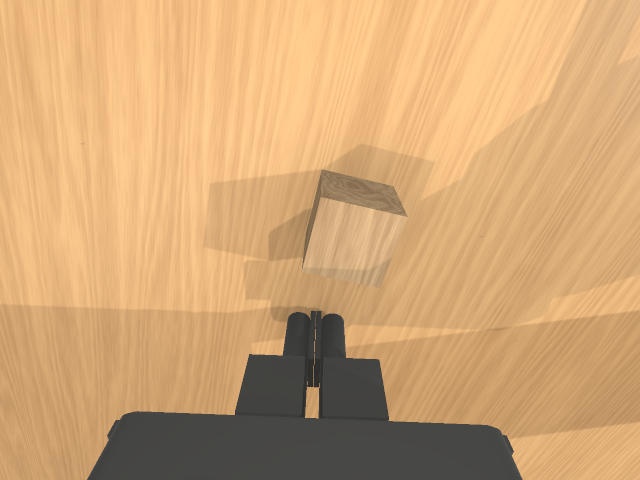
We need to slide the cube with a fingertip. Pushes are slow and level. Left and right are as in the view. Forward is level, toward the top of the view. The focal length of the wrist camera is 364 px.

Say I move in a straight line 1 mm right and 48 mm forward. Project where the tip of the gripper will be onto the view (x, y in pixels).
(317, 232)

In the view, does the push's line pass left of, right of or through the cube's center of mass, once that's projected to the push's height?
Left of it

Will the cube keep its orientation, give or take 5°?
No
